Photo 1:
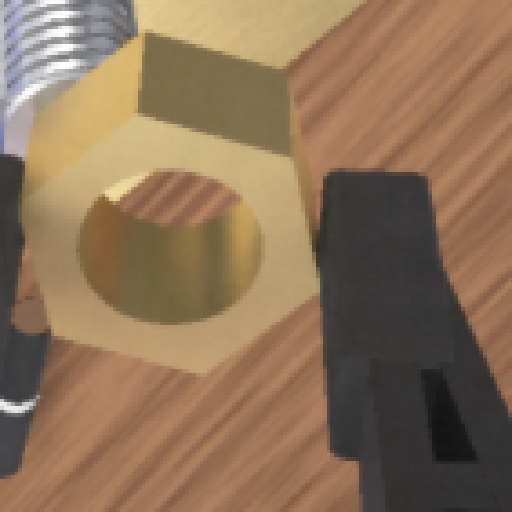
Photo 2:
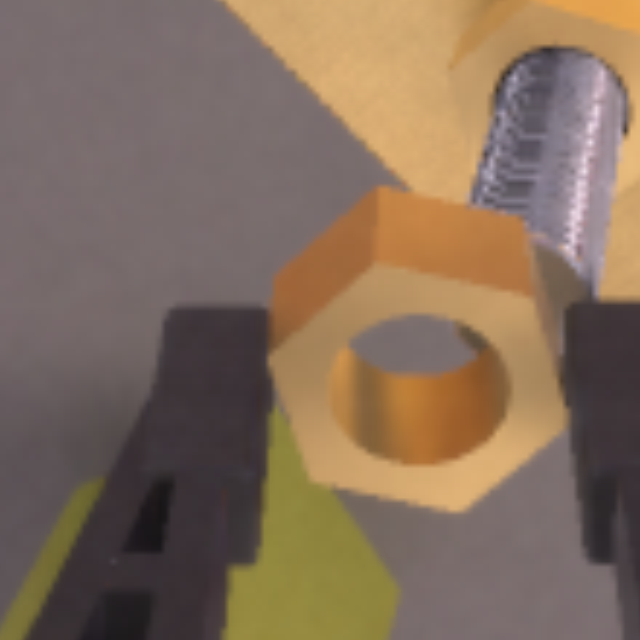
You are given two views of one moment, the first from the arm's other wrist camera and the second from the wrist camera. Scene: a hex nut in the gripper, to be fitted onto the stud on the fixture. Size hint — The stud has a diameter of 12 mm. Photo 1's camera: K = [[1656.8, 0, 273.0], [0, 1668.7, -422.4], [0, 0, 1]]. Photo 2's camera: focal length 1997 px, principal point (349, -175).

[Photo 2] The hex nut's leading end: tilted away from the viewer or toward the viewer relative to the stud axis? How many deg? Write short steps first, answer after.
Leading end at (417, 305)
10 mm back along its center line: (419, 389)
If it were straight, that would be at (395, 376)
The difference has a component of 7.4 px away from the viewer
At about 12.32 px/mm, that's 7.4 / 12.32 = 0.6 mm
Its rear end leans asin(0.6 / 10) = 3° that way, so its leading end points toward the viewer
Answer: 3° toward

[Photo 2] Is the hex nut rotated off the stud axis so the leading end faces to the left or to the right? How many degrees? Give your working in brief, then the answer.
Leading end at (417, 305)
10 mm back along its center line: (419, 389)
If it were straight, that would be at (395, 376)
The difference has a component of 26.4 px to the right
At about 14.25 px/mm, that's 26.4 / 14.25 = 1.9 mm
Its rear end leans asin(1.9 / 10) = 11° that way, so its leading end points to the left
Answer: 11° left

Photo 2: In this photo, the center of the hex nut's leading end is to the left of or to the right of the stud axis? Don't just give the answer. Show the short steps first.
Leading end at (417, 305), stud at (518, 304)
Gap along the axis ≈ 2.2 mm
Pushed straight on, it lands at (422, 291)
Its miss has a component of 96.2 px to the left
Scale that way ≈ 13.27 px/mm
Offset = 96.2 / 13.27 = 7.2 mm
Answer: left

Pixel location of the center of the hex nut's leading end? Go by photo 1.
(176, 154)

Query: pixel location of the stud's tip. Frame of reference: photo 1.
(75, 135)

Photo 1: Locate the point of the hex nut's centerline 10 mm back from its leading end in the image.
(170, 246)

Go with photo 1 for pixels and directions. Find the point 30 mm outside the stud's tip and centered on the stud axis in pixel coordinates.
(111, 498)

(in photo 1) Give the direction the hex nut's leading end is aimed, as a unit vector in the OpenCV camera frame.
[-0.02, -0.31, 0.95]

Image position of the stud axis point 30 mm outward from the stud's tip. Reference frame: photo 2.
(465, 546)

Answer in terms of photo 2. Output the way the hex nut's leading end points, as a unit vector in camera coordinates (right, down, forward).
[0.02, -0.37, 0.93]

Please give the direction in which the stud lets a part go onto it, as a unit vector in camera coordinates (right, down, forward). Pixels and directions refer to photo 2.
[0.19, -0.27, 0.94]

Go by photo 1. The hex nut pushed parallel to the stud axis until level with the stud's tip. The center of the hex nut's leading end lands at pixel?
(172, 133)
